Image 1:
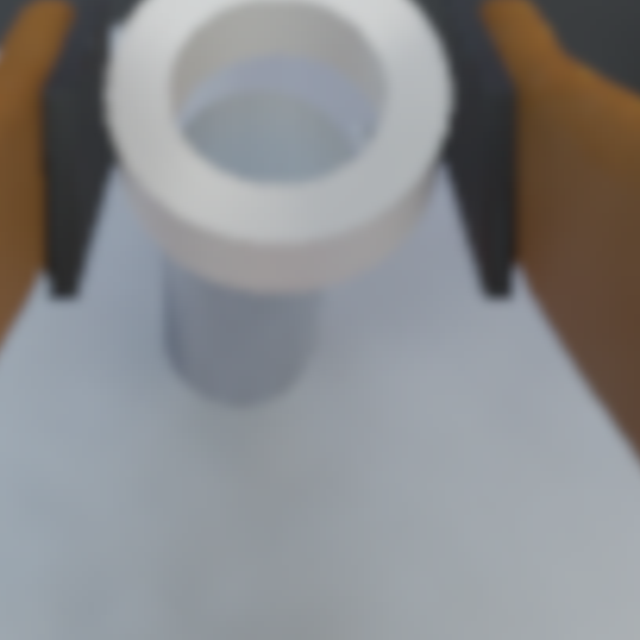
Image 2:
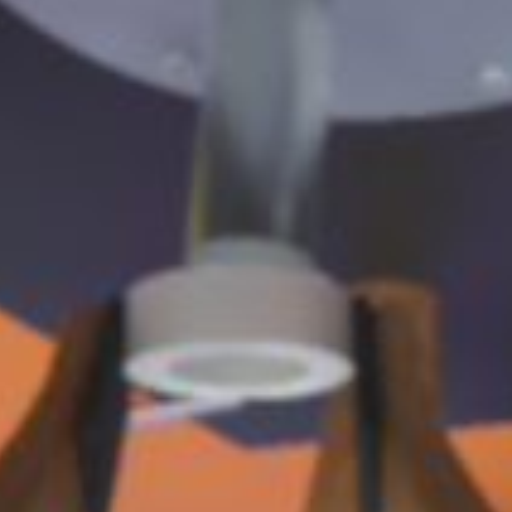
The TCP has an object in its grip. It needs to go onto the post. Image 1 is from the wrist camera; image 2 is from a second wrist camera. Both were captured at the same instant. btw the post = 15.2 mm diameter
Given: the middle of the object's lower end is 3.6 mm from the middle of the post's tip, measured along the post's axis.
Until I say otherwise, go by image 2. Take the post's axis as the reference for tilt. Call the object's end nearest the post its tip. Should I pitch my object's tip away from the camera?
Yes.
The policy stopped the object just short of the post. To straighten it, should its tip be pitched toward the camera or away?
Its tip should be pitched away from the camera.
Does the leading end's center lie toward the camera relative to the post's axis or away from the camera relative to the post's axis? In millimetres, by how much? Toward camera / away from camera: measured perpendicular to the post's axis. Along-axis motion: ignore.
away, 1.3 mm
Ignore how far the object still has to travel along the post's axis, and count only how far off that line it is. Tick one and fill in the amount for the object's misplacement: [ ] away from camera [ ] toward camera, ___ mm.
Away from camera, 1.3 mm
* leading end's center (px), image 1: (278, 144)
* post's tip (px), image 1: (262, 175)
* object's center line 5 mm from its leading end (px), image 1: (277, 112)
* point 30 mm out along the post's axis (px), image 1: (287, 2)
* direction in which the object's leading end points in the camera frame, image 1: [0.04, 0.60, 0.80]
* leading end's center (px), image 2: (239, 299)
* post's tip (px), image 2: (250, 266)
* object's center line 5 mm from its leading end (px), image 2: (239, 340)
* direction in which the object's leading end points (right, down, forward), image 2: [0.00, -0.97, 0.26]
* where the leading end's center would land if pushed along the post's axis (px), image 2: (241, 270)
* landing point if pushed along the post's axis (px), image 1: (275, 162)
